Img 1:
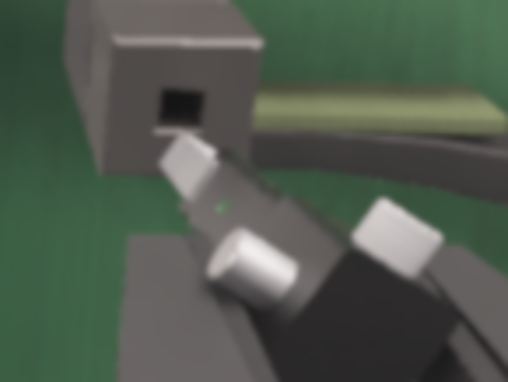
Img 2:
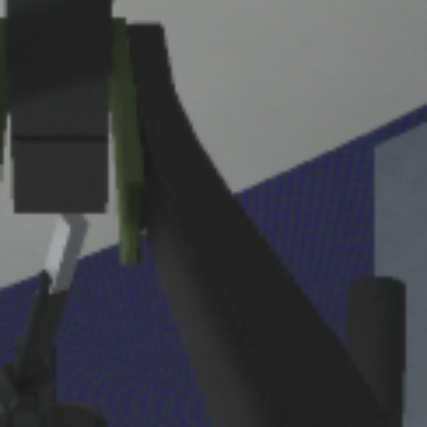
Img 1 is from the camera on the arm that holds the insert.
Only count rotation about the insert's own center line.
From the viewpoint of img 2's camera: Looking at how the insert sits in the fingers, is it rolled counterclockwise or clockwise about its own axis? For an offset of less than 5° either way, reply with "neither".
Counterclockwise
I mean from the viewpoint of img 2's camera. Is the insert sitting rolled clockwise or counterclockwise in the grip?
Counterclockwise
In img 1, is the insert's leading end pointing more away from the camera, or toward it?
Away
